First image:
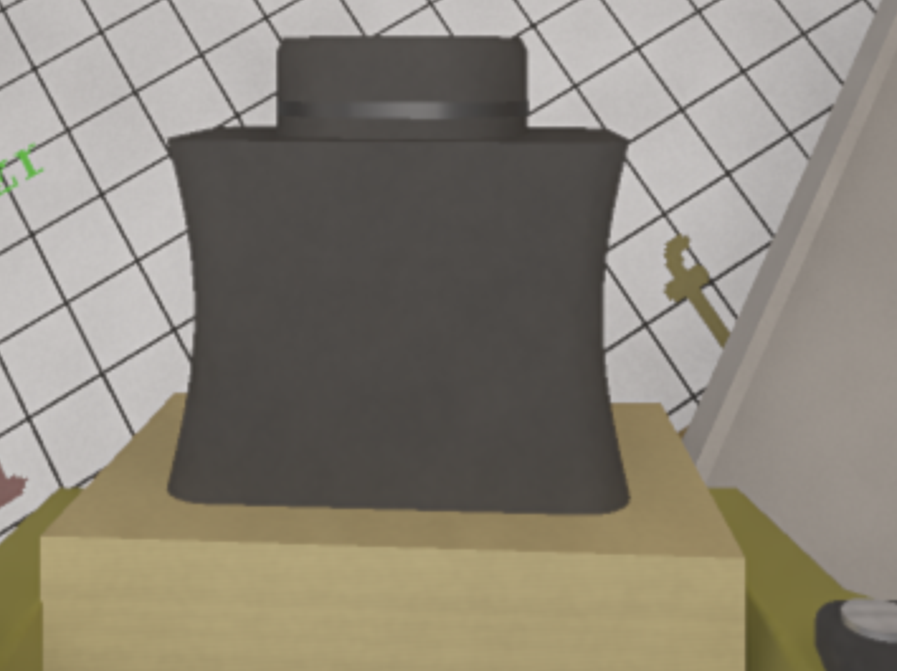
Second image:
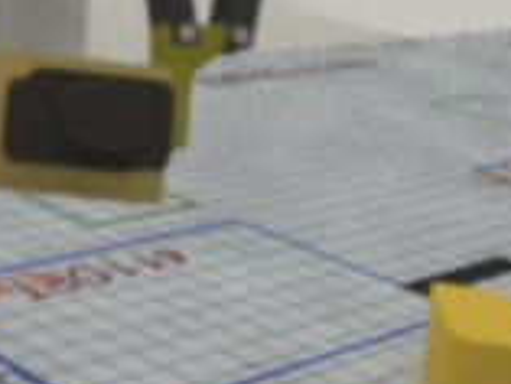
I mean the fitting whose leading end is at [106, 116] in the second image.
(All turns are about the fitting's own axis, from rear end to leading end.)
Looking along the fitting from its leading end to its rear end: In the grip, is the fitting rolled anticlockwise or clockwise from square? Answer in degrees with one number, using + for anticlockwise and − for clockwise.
-4
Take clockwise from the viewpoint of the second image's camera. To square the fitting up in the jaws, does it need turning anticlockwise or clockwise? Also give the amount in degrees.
4° anticlockwise
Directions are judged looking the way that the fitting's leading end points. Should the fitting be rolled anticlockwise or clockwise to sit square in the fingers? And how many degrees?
4° clockwise
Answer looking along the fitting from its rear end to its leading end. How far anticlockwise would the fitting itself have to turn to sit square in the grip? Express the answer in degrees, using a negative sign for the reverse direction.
-4
